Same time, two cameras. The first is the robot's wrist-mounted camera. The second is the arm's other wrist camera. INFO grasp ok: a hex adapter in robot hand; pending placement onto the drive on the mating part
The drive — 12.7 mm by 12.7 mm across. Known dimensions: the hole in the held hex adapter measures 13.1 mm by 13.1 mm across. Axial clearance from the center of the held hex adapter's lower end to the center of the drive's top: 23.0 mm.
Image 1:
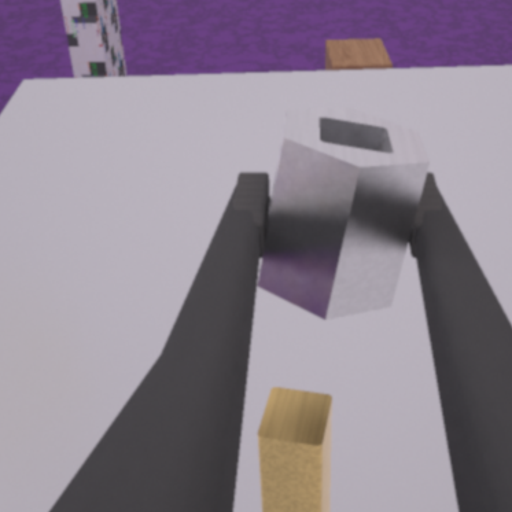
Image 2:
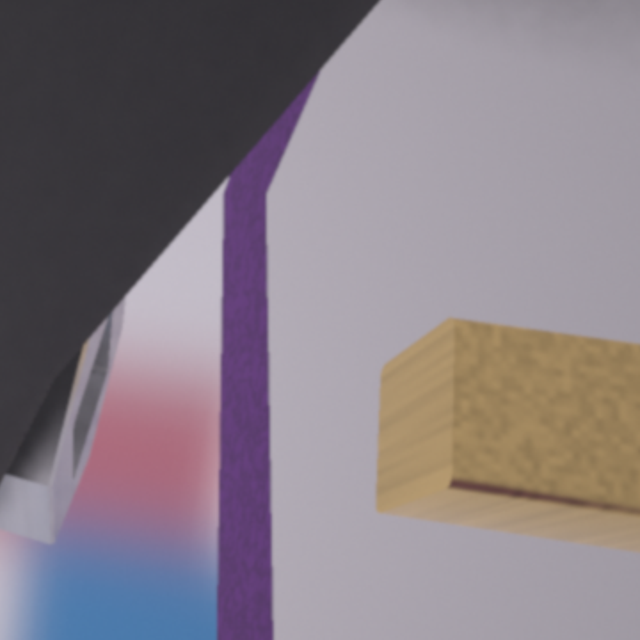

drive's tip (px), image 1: (295, 415)
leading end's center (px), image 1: (323, 276)
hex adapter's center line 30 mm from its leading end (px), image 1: (354, 137)
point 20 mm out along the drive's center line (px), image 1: (294, 339)
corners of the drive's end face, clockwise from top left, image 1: (271, 386), (332, 394), (322, 446), (256, 436)
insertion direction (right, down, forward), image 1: [0.00, 0.86, 0.50]
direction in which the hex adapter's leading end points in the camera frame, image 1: [-0.18, 0.90, 0.39]
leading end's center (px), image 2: (92, 395)
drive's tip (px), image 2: (412, 420)
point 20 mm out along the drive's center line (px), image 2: (150, 382)
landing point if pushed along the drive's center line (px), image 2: (340, 431)
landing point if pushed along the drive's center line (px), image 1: (323, 361)

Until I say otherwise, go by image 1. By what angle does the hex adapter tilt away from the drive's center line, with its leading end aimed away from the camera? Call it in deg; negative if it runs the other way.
-7

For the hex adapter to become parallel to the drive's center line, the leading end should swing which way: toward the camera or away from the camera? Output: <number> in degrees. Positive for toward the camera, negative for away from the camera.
-7

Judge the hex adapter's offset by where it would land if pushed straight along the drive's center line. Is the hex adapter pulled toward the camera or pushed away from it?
pushed

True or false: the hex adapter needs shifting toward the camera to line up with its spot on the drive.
True

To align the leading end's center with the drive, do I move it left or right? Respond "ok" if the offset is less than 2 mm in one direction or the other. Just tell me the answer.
left

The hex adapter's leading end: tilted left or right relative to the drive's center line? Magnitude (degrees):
left, 10°

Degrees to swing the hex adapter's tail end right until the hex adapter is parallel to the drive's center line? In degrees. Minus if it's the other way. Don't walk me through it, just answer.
-10

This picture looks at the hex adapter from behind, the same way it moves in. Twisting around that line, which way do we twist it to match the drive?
Clockwise.
